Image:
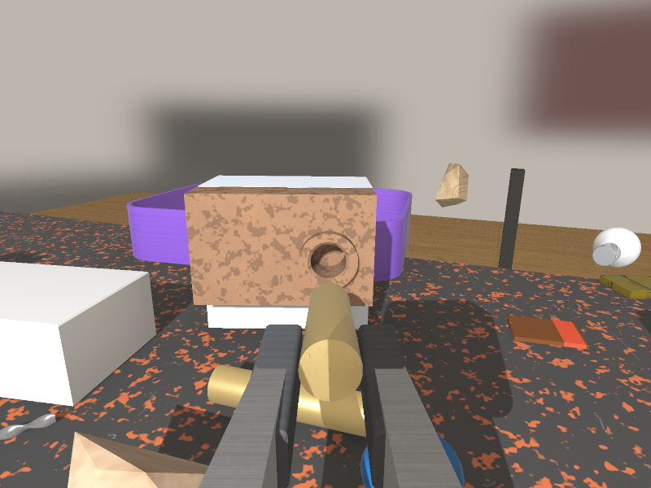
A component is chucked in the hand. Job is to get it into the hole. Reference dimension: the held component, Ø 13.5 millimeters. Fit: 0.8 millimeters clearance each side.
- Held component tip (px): (329, 301)
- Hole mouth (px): (328, 262)
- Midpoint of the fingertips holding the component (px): (330, 345)
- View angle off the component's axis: 14.3°
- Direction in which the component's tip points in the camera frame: [-0.01, -0.12, 0.99]
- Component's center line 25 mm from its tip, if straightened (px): (329, 337)
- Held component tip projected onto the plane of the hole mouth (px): (329, 268)
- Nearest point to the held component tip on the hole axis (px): (328, 295)
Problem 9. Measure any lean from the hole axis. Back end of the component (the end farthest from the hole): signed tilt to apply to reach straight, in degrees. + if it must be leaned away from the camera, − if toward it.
9.7°
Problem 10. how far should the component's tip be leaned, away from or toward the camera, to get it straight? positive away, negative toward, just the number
-9.7°
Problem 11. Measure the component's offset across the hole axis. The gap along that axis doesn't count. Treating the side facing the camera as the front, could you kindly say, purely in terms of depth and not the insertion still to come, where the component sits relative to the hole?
Behind it
